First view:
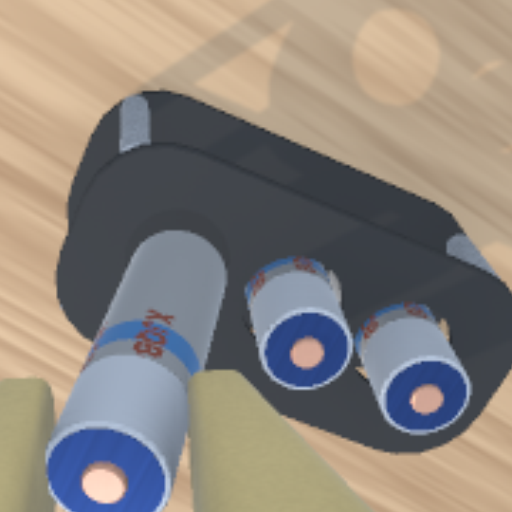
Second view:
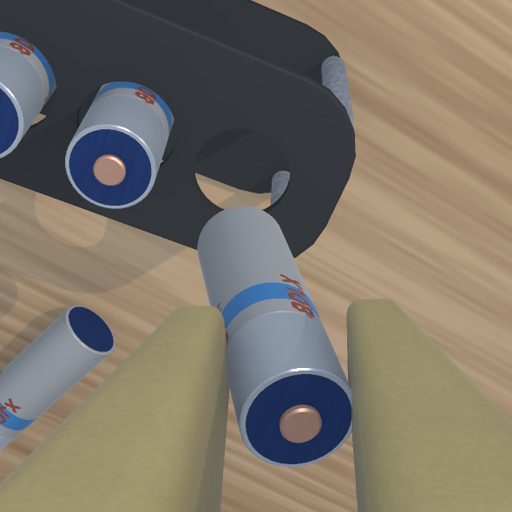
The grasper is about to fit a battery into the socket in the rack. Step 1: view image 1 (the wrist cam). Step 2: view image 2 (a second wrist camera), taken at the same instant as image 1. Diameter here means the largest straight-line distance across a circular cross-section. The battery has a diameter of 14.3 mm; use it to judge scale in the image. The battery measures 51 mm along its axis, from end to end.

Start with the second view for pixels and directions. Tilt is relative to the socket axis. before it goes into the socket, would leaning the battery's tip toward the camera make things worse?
no
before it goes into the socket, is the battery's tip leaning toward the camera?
no
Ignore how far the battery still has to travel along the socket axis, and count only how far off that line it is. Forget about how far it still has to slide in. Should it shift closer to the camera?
Yes
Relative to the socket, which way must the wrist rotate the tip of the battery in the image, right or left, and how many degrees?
Right, 10 degrees
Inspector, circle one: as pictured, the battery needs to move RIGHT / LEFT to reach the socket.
Left
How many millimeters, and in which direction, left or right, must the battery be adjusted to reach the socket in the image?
1 mm, left
